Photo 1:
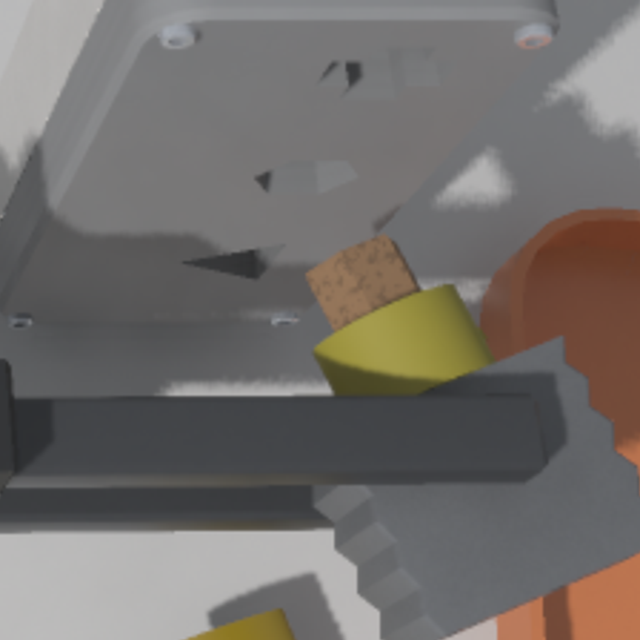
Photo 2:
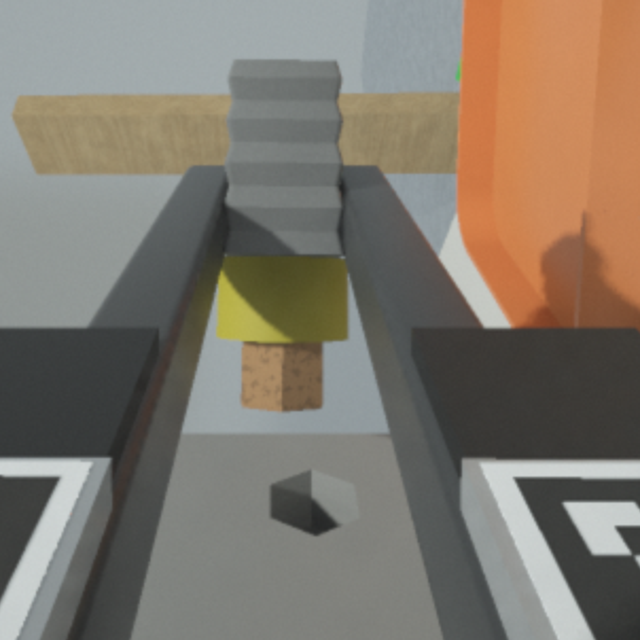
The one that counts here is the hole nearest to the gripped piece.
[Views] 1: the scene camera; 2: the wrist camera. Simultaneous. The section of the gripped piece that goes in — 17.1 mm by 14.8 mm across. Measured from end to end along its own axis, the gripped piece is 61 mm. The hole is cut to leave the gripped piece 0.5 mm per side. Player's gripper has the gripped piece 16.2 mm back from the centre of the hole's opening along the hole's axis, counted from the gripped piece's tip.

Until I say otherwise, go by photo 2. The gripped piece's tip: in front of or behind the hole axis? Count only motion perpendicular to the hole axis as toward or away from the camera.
Behind
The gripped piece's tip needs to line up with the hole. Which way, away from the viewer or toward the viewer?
Toward
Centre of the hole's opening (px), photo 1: [306, 177]
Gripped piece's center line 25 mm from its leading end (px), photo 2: [283, 265]
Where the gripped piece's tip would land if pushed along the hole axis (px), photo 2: [282, 488]
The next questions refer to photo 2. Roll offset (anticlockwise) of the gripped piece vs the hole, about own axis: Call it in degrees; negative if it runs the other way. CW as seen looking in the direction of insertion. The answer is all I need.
0.0
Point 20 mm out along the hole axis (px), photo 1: [321, 289]
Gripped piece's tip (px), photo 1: [349, 256]
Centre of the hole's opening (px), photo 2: [313, 500]
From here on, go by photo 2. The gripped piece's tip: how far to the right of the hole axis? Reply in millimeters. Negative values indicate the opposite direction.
-5.7
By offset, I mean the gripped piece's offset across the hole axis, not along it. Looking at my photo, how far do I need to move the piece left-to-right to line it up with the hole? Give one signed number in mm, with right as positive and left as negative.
+5.7 mm
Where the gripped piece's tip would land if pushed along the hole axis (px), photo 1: [336, 165]
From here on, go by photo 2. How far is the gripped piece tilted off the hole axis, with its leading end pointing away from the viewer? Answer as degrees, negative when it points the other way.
-21.0
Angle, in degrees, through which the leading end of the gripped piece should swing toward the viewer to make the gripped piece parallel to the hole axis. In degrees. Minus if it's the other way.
-21.0
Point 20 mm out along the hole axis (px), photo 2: [313, 395]
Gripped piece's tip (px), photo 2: [281, 404]
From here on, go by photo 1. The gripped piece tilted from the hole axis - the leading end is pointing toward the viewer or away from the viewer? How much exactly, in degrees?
8.1° toward
